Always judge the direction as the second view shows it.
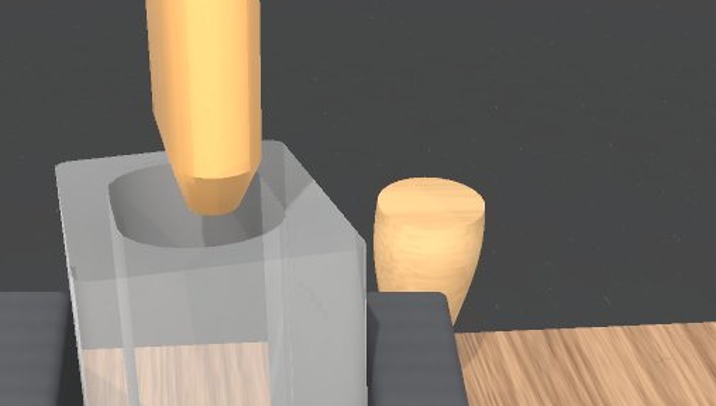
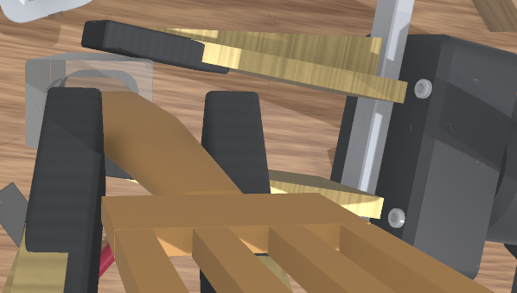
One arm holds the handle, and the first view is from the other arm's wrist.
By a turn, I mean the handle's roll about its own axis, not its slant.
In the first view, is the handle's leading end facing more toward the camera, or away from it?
away
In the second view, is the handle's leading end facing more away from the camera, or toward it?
away
